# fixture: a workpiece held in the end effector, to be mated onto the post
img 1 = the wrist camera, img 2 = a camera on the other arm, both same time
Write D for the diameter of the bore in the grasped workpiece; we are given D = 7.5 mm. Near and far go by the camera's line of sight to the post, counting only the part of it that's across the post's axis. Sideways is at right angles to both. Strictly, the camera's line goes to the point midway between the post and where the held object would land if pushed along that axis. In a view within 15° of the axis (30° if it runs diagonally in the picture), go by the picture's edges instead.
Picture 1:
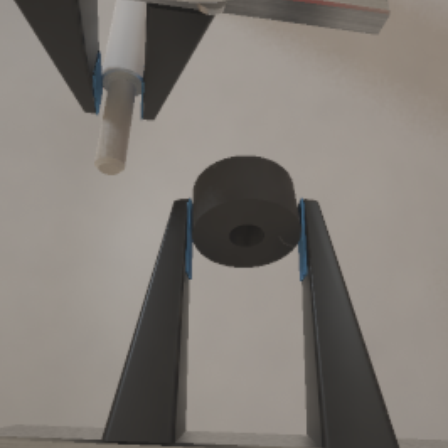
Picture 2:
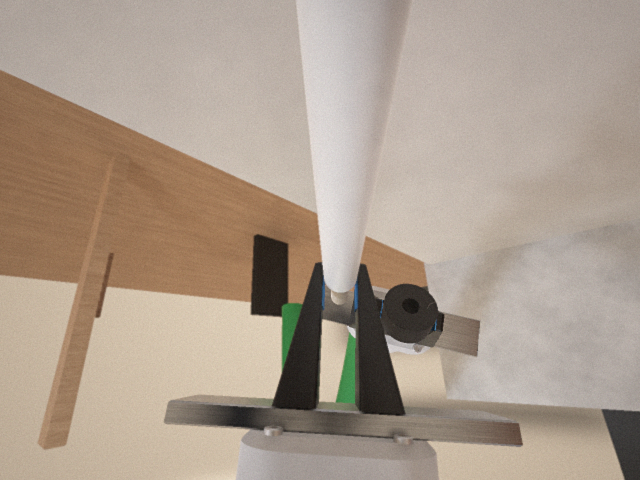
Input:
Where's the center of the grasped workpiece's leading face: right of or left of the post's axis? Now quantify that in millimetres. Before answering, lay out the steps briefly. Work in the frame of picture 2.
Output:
Leading end at (410, 305), post at (339, 297)
Gap along the axis ≈ 3.4 mm
Pushed straight on, it lands at (412, 303)
Its miss has a component of 69.3 px right
Scale that way ≈ 2.4 px/mm
Offset = 69.3 / 2.4 = 28.9 mm
Final answer: 28.9 mm right
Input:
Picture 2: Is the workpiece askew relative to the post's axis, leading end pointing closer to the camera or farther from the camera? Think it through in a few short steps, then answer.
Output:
Leading end at (410, 305)
10 mm back along its center line: (406, 316)
If it were straight, that would be at (405, 311)
The difference has a component of 4.5 px closer to the camera
At about 2.08 px/mm, that's 4.5 / 2.08 = 2.2 mm
Its rear end leans asin(2.2 / 10) = 13° that way, so its leading end points farther from the camera
Final answer: Farther
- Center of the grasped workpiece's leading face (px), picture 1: (243, 191)
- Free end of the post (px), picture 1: (109, 169)
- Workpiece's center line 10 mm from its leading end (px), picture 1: (245, 225)
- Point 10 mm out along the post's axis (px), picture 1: (102, 207)
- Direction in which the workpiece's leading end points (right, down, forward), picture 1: [0.00, -0.69, 0.72]
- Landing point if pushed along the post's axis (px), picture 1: (242, 179)
